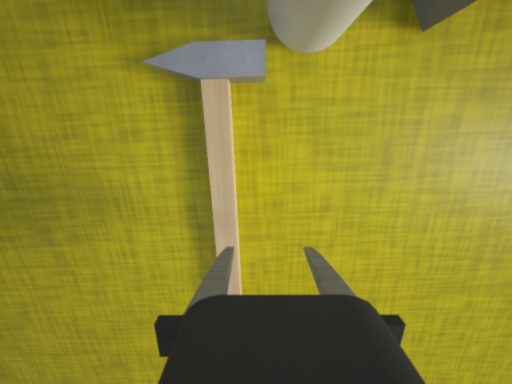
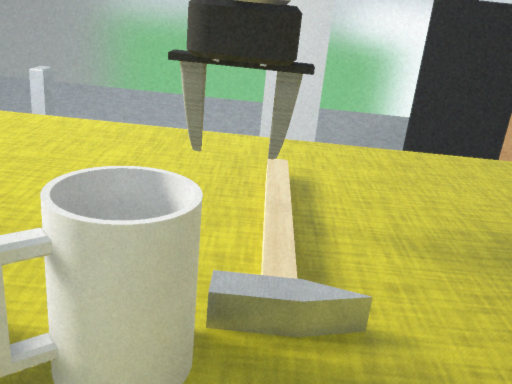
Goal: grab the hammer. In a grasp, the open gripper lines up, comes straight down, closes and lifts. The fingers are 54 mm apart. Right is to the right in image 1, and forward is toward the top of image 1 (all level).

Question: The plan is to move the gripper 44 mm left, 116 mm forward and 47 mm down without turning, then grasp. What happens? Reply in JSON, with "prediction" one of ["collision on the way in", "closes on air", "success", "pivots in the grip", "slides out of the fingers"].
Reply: {"prediction": "success"}

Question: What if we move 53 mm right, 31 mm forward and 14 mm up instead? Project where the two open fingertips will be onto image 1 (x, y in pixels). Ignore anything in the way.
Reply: [309, 219] and [388, 219]
